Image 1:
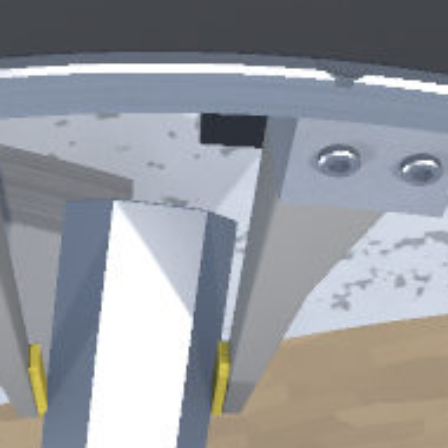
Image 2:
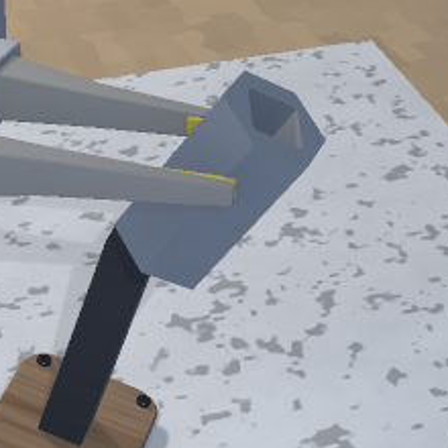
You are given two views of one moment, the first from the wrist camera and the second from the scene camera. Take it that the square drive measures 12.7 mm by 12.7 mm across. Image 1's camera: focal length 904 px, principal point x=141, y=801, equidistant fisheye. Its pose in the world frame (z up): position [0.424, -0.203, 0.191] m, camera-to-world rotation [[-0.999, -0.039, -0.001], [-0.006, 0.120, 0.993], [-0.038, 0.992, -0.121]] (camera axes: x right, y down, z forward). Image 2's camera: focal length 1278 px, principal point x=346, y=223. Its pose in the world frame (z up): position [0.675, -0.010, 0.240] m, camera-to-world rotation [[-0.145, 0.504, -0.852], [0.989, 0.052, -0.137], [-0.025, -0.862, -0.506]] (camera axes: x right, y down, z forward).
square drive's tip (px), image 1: x=243, y=130
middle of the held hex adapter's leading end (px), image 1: x=152, y=209
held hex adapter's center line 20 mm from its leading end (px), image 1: x=138, y=327
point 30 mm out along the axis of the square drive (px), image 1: x=238, y=306
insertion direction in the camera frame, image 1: [0.04, -0.96, -0.29]
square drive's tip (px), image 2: x=135, y=240
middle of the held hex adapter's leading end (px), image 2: x=164, y=243
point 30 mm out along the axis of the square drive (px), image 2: x=172, y=143
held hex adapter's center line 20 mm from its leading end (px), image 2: x=209, y=192
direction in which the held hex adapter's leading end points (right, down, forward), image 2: [-0.59, 0.59, 0.55]
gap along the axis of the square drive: 11.8 mm
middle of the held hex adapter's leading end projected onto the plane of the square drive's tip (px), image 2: x=149, y=280
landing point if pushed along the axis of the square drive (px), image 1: x=155, y=145

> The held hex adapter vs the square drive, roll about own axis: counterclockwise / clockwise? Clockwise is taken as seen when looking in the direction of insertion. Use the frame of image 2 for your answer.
counterclockwise

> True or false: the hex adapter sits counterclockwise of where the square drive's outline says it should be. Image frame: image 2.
True.

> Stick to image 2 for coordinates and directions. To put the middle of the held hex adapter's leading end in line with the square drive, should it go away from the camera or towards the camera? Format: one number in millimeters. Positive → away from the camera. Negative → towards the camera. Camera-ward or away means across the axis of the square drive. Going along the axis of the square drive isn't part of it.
13.8

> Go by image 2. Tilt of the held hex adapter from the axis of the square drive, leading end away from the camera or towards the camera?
away

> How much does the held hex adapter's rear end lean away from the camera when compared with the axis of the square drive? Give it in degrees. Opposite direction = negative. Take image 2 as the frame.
-6

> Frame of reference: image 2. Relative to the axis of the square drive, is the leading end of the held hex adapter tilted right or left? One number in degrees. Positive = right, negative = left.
-15

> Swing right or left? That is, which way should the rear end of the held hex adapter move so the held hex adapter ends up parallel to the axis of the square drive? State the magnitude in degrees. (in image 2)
15° left
